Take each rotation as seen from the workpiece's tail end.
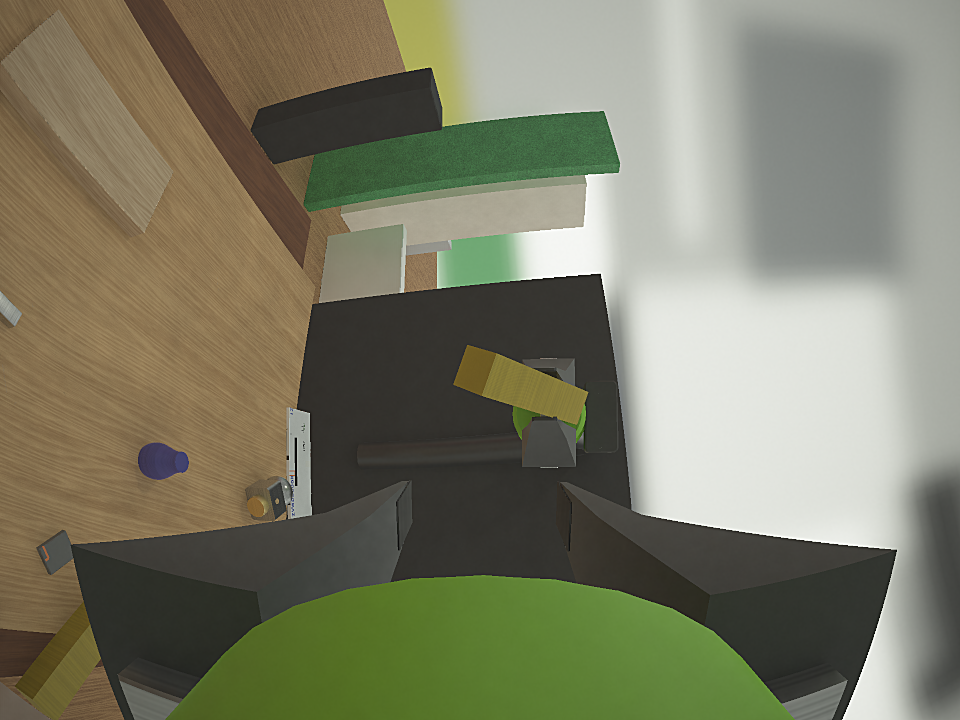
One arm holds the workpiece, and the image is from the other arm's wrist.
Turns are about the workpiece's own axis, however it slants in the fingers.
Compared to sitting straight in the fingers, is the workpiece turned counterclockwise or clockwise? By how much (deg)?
counterclockwise, 20.3°
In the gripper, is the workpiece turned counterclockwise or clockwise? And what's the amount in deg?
counterclockwise, 20.3°
